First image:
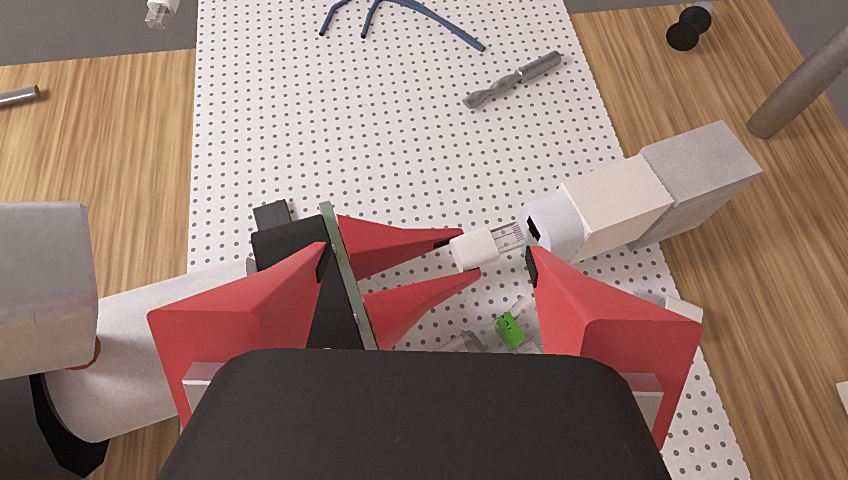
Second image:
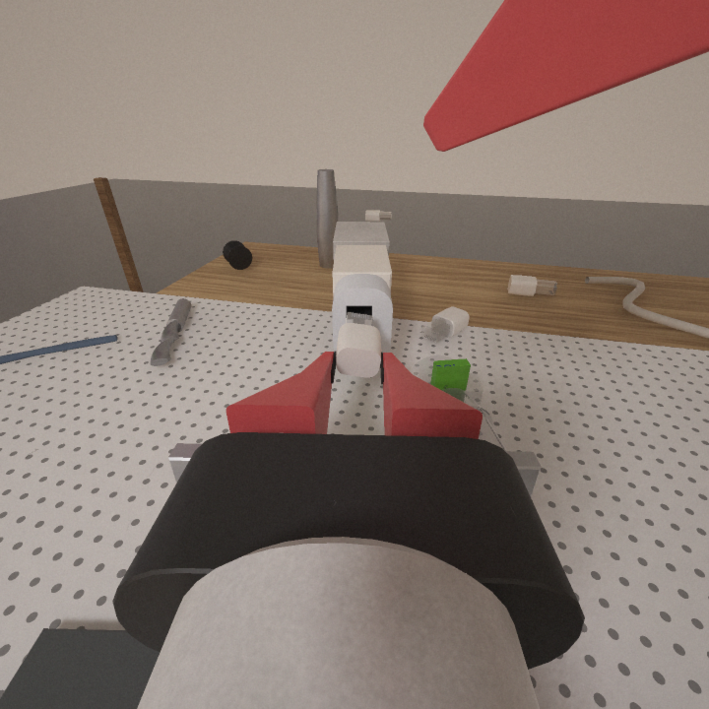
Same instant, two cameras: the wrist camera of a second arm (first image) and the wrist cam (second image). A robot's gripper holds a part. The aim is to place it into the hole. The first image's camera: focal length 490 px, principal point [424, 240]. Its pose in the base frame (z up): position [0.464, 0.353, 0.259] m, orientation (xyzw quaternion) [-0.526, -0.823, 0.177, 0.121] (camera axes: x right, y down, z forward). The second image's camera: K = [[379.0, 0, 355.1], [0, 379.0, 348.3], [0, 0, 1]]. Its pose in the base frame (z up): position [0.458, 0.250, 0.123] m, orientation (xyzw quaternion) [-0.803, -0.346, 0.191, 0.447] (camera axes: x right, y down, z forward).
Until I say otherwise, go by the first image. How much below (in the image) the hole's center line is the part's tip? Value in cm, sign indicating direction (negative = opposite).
0.00
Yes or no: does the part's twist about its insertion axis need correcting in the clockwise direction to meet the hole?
No
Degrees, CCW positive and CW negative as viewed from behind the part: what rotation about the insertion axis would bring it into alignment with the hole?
9°
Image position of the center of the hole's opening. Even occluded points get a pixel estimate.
[533, 228]
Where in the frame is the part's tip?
[520, 233]
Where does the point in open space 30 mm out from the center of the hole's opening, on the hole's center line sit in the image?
[477, 249]
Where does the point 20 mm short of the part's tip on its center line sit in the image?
[482, 247]
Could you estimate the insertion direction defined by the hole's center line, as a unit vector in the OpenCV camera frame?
[0.93, -0.33, 0.17]
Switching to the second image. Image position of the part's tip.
[359, 320]
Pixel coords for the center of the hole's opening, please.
[359, 312]
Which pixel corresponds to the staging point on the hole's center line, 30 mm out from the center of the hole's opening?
[359, 346]
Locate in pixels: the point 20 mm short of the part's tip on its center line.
[358, 343]
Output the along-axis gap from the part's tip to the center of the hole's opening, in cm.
0.72
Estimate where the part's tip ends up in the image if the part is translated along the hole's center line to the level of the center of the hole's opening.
[359, 312]
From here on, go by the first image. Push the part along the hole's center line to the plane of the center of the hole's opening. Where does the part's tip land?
[533, 228]
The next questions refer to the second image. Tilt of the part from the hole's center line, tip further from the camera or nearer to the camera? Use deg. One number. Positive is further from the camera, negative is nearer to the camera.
-1
